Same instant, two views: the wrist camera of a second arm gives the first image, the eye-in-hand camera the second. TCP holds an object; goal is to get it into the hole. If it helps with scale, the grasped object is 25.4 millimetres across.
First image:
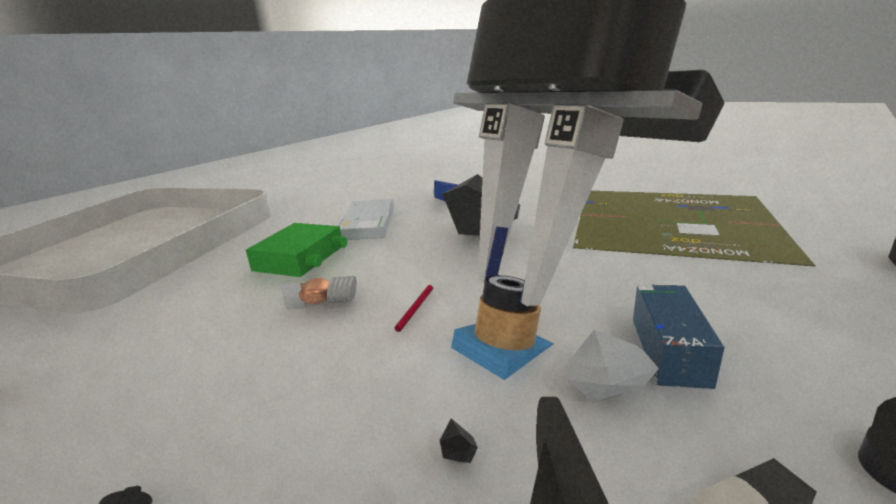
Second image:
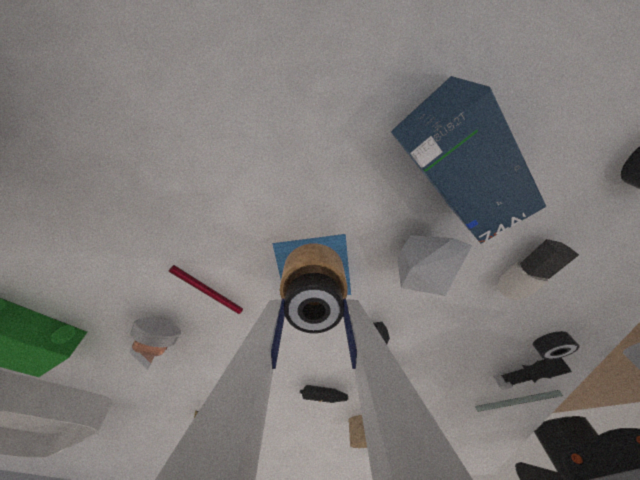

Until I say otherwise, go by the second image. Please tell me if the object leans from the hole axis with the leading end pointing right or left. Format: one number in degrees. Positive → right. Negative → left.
0
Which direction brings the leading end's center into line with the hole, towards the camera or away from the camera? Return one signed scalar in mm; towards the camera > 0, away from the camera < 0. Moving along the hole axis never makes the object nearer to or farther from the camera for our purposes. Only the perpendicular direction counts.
2.5
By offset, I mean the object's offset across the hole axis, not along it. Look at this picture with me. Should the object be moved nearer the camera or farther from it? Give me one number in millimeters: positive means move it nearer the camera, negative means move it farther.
+2.5 mm
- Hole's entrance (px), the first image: x=510, y=302
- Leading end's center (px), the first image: x=507, y=301
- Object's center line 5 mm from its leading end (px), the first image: x=508, y=292
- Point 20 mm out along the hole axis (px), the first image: x=517, y=264
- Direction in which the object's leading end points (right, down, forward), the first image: [-0.14, 0.96, 0.23]
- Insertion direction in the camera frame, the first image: [-0.14, 0.96, 0.23]
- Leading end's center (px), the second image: x=313, y=296
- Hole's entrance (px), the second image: x=313, y=291
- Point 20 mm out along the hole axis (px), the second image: x=313, y=322
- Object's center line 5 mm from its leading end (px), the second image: x=313, y=303
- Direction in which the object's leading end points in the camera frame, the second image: [0.00, -0.42, 0.91]
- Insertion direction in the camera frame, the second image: [0.00, -0.42, 0.91]
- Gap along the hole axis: 0.7 mm
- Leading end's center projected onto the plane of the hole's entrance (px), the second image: x=313, y=295
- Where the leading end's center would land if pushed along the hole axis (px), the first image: x=506, y=303
